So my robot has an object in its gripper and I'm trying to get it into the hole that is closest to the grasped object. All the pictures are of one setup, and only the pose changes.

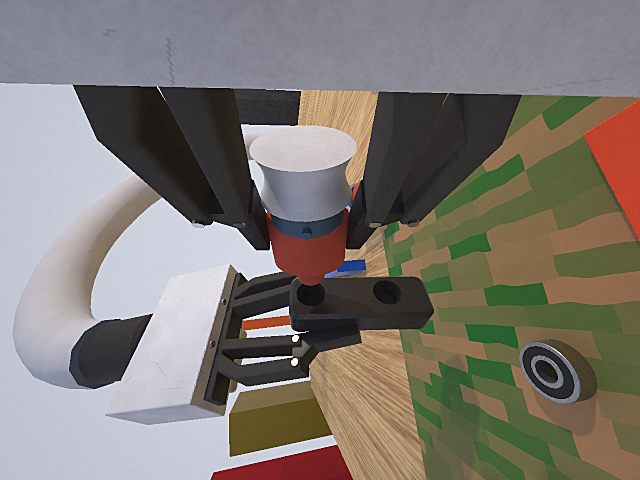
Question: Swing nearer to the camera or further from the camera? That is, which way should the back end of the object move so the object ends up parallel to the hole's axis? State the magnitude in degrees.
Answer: 0 degrees

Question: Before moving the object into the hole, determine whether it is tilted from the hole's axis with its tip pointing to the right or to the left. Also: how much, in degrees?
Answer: 2 degrees right

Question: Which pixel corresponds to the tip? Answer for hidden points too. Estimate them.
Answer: [310, 274]

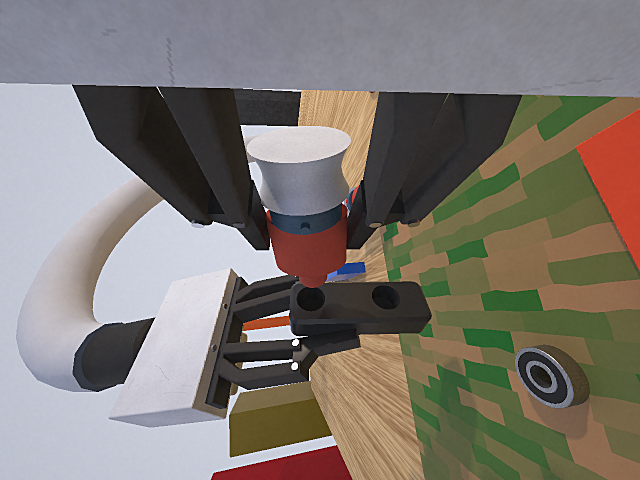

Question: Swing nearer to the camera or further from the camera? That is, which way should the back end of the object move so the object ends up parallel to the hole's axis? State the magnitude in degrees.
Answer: 4 degrees nearer

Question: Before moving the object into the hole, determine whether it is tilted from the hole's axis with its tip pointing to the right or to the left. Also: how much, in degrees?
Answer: 5 degrees right

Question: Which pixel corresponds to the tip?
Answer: [313, 276]

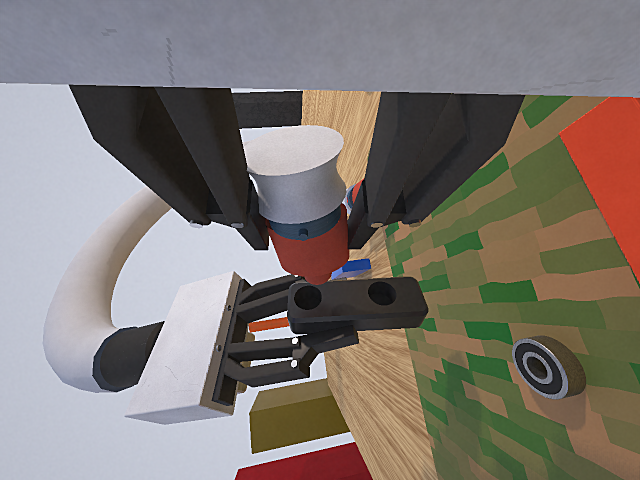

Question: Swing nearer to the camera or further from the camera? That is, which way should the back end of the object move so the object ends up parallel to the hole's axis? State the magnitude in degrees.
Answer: 0 degrees

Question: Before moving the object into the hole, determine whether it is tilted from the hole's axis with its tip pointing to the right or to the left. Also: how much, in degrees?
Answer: 5 degrees right

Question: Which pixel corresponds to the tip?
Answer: [318, 273]

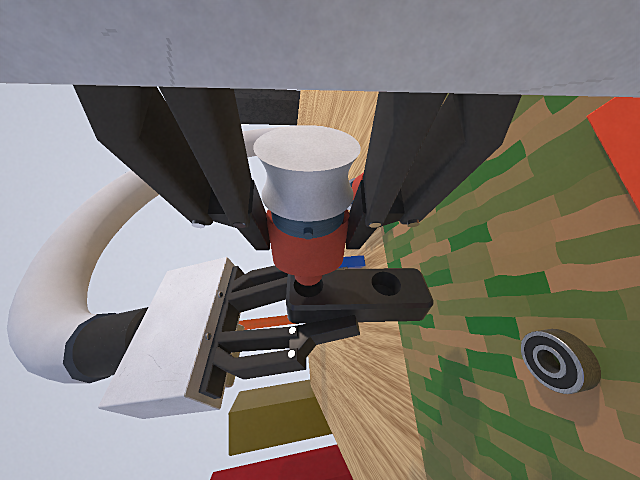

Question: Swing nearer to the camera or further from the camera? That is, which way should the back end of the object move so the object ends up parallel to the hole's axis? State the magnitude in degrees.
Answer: 0 degrees

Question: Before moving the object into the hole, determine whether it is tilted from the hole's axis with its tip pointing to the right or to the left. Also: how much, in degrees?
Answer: 0 degrees

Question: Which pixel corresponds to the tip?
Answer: [308, 274]
